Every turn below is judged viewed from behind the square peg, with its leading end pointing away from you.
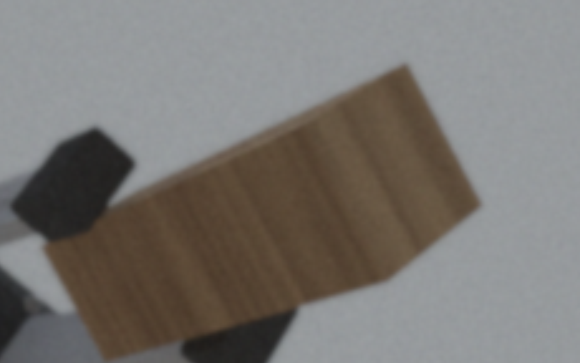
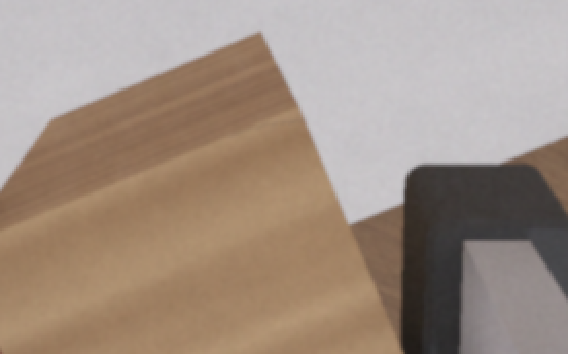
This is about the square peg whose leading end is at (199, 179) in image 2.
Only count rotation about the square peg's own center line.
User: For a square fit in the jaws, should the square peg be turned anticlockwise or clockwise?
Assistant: Clockwise
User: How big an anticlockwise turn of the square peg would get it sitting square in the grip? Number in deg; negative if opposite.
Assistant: -22.8
